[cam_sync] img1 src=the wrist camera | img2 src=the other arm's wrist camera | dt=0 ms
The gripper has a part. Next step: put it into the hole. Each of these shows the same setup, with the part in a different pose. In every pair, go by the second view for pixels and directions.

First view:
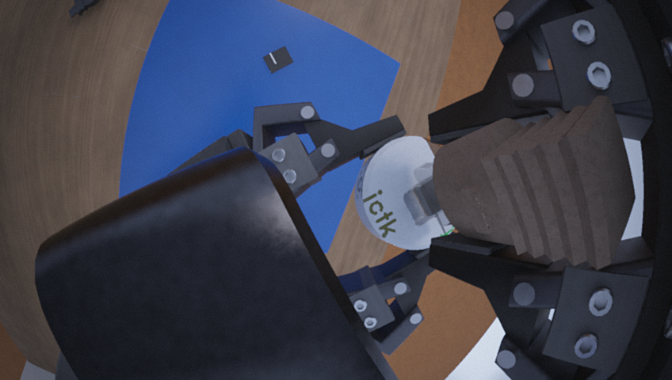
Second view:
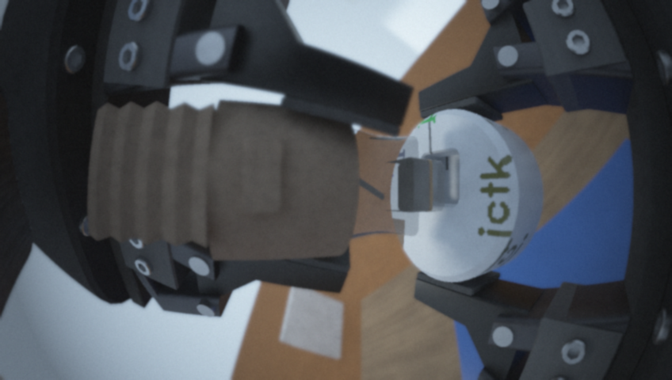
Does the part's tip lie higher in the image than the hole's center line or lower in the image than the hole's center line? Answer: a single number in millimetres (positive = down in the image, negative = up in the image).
2.1

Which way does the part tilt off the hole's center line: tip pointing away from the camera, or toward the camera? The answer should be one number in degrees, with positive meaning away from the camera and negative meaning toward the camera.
0

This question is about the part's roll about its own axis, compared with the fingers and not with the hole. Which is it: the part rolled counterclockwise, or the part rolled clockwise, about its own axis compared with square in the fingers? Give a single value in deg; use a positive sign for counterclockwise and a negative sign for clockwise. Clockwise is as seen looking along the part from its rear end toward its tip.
29

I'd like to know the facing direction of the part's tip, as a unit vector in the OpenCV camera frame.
[0.92, 0.03, 0.38]

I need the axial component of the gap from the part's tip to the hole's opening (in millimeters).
2.1 mm

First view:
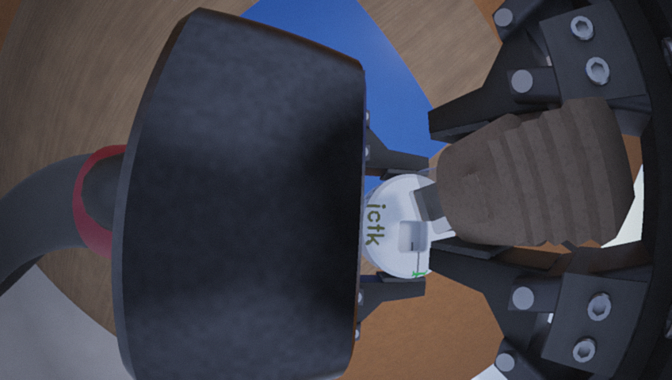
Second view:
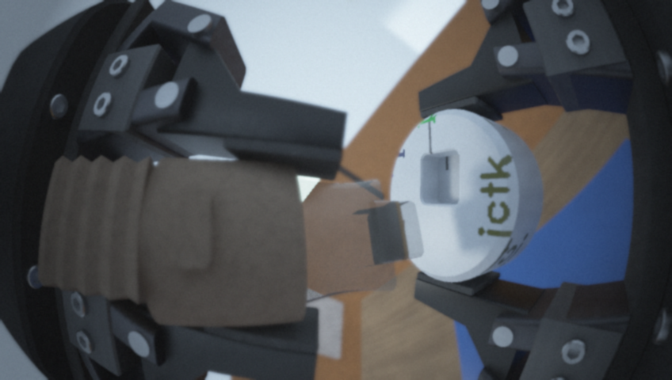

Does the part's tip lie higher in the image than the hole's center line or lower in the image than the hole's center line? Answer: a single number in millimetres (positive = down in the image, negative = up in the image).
11.6

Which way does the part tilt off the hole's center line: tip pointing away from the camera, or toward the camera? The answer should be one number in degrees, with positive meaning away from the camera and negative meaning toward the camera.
0

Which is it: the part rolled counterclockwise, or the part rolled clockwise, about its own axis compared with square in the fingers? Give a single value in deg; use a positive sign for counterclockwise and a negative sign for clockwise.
16

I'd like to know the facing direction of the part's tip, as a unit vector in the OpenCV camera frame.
[0.92, 0.03, 0.38]

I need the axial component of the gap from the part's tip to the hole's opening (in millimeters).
10.8 mm
